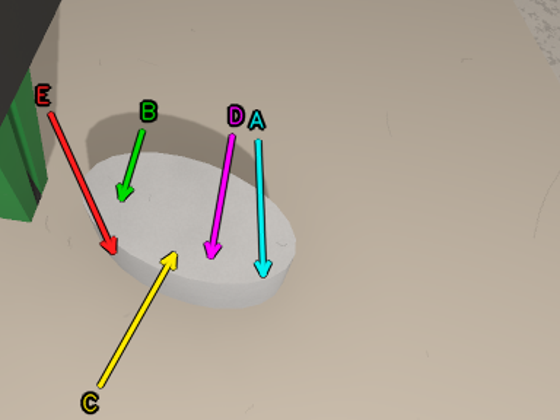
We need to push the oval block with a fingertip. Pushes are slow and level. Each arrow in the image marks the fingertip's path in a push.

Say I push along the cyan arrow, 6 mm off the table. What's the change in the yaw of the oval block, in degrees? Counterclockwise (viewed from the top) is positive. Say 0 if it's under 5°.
-37
